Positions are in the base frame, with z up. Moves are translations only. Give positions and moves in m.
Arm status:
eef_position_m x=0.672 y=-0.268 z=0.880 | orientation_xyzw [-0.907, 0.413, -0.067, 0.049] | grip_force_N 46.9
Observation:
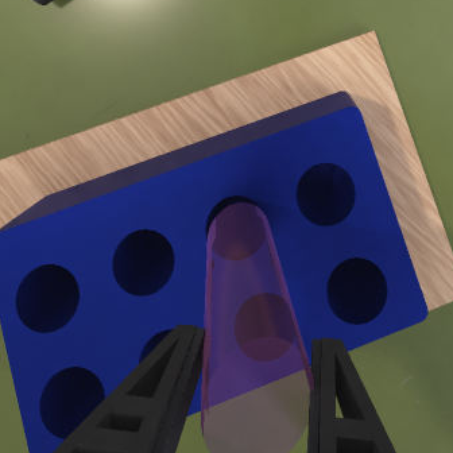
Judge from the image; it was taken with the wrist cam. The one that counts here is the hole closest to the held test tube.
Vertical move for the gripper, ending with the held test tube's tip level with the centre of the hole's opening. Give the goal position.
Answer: x=0.672 y=-0.268 z=0.875
